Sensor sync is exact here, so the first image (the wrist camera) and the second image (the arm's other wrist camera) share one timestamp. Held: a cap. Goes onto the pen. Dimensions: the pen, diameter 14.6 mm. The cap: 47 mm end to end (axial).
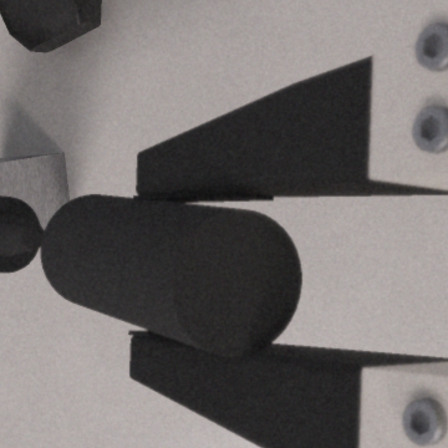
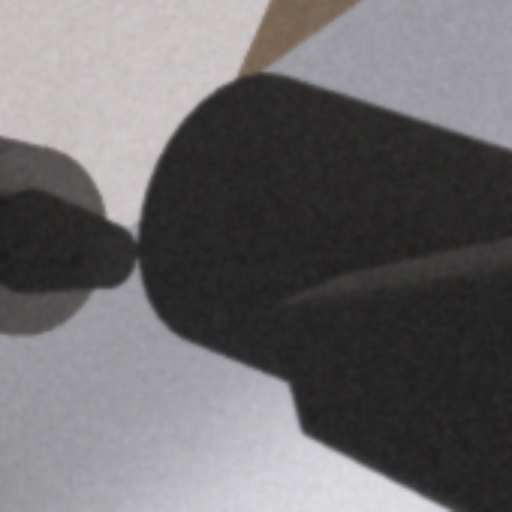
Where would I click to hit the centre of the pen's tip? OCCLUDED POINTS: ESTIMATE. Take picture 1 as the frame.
[33, 236]
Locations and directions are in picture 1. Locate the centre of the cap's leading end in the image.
[93, 250]
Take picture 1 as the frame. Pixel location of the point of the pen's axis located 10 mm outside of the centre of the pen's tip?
[65, 238]
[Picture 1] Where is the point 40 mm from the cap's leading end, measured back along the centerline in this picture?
[211, 277]
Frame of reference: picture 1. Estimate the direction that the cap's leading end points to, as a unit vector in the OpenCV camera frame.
[-0.48, -0.10, 0.87]
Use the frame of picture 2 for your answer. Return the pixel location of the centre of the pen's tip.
[111, 256]
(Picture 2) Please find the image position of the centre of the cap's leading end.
[240, 209]
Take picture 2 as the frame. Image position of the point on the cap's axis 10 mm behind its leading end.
[357, 252]
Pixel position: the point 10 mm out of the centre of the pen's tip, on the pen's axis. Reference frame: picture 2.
[209, 274]
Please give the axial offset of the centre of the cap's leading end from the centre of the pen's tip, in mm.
12.2 mm
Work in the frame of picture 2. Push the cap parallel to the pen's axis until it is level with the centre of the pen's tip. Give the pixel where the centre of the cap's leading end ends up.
[119, 190]
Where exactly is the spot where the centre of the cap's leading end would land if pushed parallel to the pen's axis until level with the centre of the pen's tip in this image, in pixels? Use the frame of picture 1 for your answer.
[54, 247]
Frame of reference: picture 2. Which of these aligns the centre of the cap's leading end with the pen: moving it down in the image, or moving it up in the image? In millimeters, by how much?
Down, 4.4 mm
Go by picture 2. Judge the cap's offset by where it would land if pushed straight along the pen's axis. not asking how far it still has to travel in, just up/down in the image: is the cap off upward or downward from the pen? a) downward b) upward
b
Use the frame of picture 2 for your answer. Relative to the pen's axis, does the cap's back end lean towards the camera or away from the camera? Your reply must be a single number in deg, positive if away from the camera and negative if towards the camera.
+7
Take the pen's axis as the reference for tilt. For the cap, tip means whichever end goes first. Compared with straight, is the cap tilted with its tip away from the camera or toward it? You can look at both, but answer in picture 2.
It's tilted with its tip toward the camera.
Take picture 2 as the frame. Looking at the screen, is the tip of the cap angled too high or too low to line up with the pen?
Too high
